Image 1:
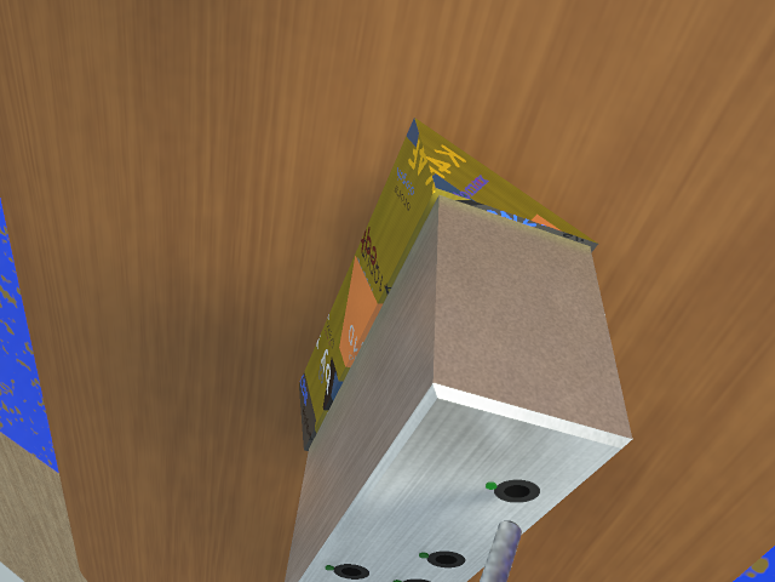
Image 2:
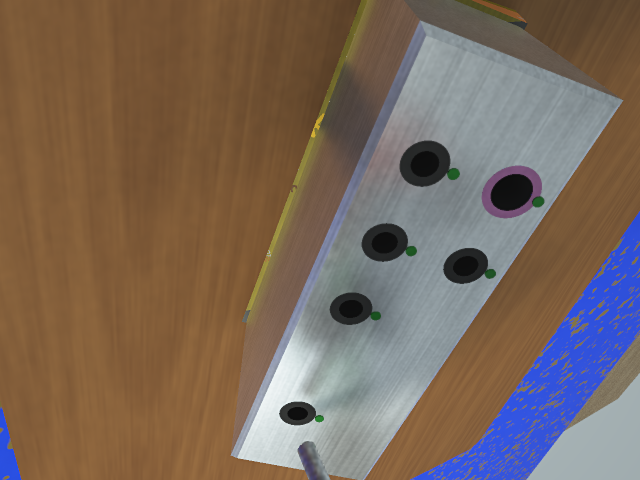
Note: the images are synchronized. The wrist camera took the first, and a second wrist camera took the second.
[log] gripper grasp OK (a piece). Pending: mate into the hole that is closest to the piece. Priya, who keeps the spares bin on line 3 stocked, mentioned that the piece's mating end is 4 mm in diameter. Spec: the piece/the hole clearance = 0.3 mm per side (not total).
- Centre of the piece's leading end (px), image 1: (511, 525)
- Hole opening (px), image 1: (517, 491)
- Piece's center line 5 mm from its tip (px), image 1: (502, 551)
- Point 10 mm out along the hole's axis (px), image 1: (520, 545)
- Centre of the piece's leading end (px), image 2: (305, 445)
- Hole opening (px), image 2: (297, 413)
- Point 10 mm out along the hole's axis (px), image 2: (297, 453)
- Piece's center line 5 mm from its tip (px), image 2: (313, 465)
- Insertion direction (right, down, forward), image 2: [-0.04, -0.56, 0.83]
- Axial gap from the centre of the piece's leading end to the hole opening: 7 mm
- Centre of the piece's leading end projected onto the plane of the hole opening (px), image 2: (304, 417)
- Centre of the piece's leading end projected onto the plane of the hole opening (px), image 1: (509, 486)
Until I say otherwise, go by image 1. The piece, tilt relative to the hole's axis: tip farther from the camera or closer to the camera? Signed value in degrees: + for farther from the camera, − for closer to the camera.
5
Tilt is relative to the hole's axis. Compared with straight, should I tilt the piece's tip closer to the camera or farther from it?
Closer to the camera.
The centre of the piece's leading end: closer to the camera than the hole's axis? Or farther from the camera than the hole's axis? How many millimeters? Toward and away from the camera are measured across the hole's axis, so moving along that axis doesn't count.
2 mm closer
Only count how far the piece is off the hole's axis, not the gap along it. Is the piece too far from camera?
No
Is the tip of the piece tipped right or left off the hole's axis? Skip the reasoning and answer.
Right
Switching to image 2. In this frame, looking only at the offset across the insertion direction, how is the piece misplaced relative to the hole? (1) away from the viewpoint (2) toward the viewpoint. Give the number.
1
